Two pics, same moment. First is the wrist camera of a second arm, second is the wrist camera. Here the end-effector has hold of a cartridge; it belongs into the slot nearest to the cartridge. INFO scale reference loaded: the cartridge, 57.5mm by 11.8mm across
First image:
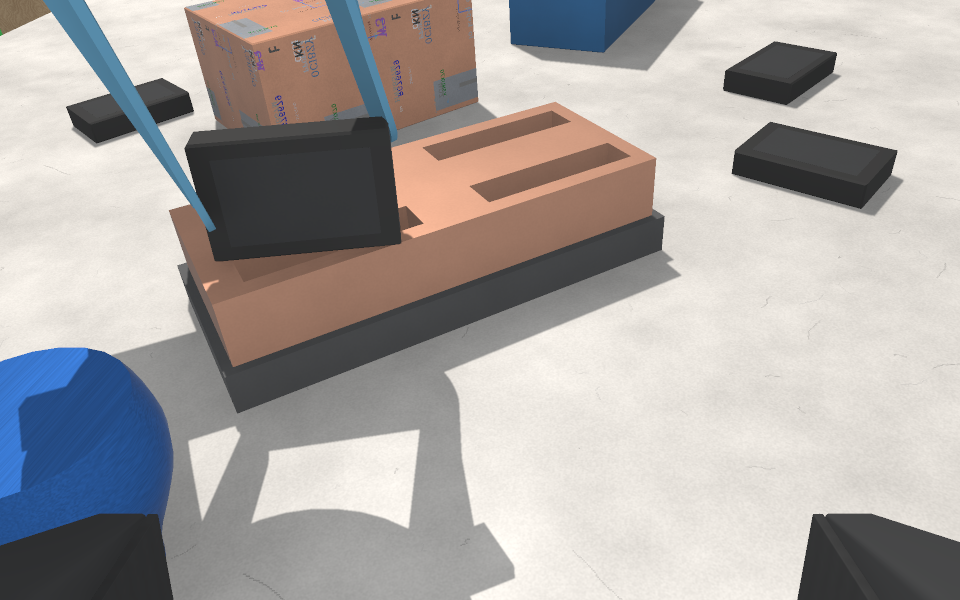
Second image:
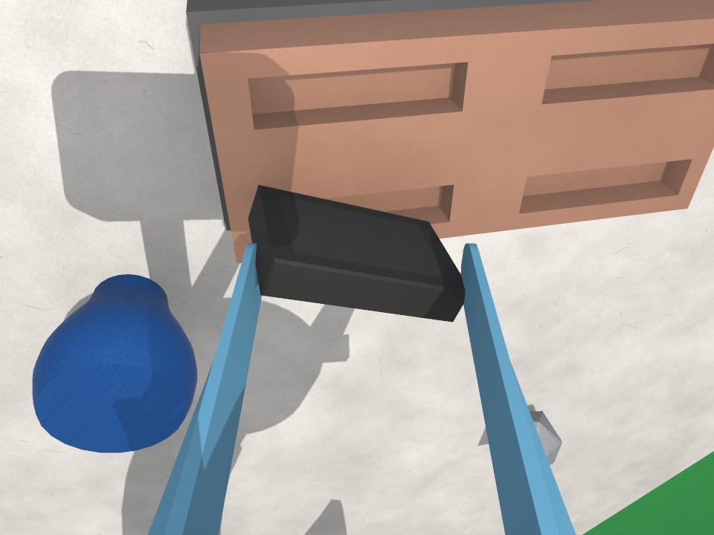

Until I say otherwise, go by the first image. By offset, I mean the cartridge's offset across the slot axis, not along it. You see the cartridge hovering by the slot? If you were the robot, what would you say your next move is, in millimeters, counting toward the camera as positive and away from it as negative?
-1.7 mm
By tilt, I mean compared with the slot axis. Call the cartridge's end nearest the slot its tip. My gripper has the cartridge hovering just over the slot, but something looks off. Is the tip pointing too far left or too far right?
Too far left.
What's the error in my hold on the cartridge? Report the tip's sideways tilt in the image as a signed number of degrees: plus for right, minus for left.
-1.8°
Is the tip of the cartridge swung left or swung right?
It's swung left.
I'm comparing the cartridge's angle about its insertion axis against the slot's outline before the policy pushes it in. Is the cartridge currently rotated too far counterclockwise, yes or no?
No.
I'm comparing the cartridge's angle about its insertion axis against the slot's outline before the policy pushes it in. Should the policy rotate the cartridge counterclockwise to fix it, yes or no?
Yes.
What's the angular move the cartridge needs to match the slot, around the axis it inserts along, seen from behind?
21.7 degrees counterclockwise
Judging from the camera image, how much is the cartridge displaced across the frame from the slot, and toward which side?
6.2 mm toward the left
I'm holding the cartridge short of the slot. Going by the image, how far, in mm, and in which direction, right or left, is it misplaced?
6.2 mm, left
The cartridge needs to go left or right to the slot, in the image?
Right
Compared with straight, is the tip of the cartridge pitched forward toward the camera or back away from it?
The tip is pitched forward toward the camera.
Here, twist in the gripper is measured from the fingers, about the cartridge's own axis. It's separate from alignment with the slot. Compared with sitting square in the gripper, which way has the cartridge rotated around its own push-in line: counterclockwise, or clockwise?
It has rotated clockwise, by 21.3 degrees.
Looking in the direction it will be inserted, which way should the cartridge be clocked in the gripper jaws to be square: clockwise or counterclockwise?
Counterclockwise
